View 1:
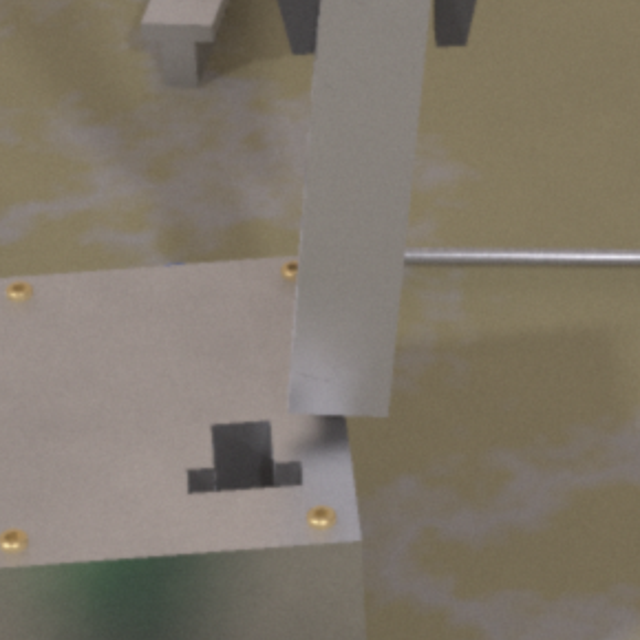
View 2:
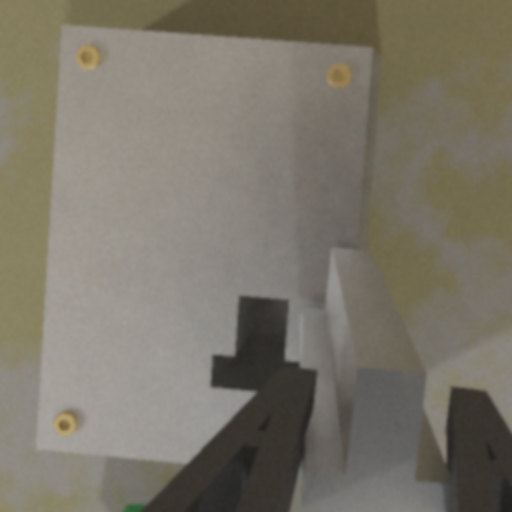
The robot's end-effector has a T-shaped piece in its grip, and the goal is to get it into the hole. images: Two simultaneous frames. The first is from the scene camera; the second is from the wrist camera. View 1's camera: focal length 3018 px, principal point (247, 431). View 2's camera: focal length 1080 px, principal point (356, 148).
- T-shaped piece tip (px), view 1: (336, 386)
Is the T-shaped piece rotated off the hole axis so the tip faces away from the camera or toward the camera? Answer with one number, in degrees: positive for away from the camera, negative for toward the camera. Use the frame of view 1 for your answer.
0
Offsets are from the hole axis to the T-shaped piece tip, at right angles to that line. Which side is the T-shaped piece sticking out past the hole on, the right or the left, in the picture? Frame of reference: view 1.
right
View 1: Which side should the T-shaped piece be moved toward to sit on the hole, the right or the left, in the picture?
left
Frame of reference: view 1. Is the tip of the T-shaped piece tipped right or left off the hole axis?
left
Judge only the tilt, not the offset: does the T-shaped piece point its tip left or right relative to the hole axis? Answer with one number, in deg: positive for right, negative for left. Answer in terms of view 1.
-7
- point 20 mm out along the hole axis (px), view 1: (235, 347)
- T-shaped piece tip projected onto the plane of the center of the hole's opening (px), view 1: (337, 404)
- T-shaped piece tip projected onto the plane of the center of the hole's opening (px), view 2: (348, 288)
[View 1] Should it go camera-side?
Yes.
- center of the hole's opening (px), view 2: (260, 344)
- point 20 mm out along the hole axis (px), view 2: (242, 372)
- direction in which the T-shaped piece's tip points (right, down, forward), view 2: [-0.05, -0.06, 1.00]
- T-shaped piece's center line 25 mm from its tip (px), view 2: (354, 322)
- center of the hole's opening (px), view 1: (243, 455)
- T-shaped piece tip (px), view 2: (347, 291)
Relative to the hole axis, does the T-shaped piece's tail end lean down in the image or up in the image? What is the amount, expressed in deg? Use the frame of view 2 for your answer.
down, 1°
